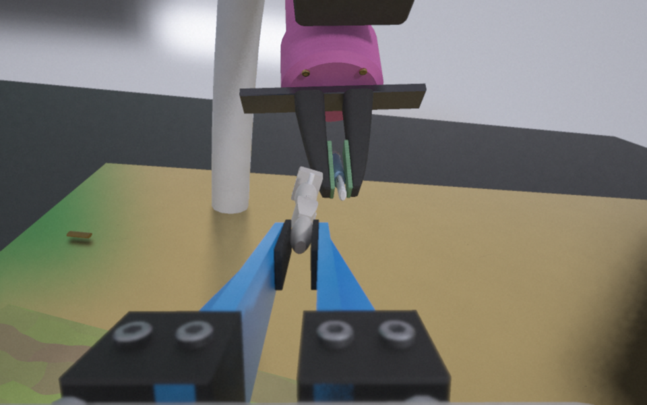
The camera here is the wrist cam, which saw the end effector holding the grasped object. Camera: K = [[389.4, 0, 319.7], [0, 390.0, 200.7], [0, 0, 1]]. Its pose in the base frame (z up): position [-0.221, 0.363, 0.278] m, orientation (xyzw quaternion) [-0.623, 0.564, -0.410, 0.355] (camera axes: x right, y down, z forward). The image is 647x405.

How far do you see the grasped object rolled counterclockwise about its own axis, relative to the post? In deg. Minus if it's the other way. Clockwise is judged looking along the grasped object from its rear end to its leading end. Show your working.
Across its leading end, its midline runs from (295, 180) to (318, 186)
Matched to the post, that would run from (295, 183) to (319, 183)
So it's rolled about 18° clockwise
=> -18
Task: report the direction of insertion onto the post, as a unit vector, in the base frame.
[0.99, 0.09, 0.07]
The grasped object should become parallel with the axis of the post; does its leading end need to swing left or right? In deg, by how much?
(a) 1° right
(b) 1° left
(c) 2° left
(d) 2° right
c
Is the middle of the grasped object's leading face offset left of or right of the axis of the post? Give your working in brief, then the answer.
Leading end at (307, 183), post at (342, 195)
Gap along the axis ≈ 1.7 mm
Pushed straight on, it lands at (307, 182)
Its miss has a component of 33.1 px left
Scale that way ≈ 1.86 px/mm
Offset = 33.1 / 1.86 = 17.8 mm
=> left
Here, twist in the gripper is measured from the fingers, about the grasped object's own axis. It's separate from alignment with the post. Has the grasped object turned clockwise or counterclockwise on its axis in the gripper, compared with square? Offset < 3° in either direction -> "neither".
clockwise
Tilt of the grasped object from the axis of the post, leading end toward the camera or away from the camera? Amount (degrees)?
9° away
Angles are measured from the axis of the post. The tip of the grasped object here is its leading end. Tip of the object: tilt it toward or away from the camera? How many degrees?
Toward, 9°
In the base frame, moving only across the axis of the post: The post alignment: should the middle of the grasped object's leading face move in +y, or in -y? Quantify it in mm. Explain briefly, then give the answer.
Move right ≈ 17.8 mm, along [0.07, -0.97, 0.25]
Move away from the camera ≈ 11.3 mm, along [0.09, -0.24, -0.97]
y: 17.8 × -0.97 + 11.3 × -0.24 = -20.0 mm
=> 20.0 mm -y
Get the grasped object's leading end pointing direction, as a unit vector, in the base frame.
[1.00, 0.02, -0.08]
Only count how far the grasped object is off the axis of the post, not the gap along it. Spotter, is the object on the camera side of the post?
Yes
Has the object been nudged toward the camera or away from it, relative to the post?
Toward it
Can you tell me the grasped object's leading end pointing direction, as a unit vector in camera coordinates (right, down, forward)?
[0.00, -0.34, 0.94]
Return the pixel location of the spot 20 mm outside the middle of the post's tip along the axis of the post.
(347, 214)
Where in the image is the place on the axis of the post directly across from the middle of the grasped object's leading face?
(343, 197)
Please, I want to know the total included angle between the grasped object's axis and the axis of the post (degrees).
10
